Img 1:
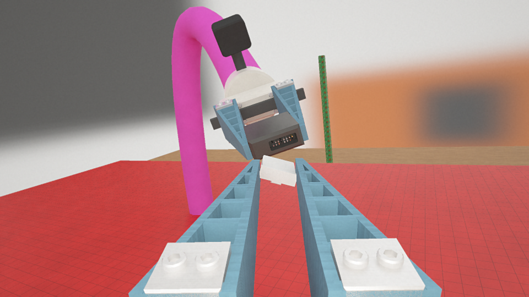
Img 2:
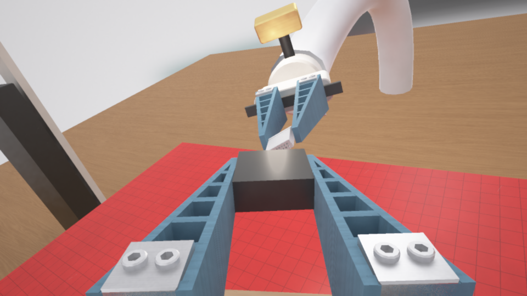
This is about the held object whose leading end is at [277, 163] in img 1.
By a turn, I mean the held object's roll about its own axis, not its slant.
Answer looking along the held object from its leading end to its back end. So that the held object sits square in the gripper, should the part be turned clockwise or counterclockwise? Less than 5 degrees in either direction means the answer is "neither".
Clockwise
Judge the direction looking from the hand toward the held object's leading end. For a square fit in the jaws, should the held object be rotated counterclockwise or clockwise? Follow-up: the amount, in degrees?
17.1 degrees counterclockwise
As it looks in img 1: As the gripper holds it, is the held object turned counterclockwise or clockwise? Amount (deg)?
17.1 degrees clockwise
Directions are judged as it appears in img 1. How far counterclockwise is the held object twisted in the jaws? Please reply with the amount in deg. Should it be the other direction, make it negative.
-17.1
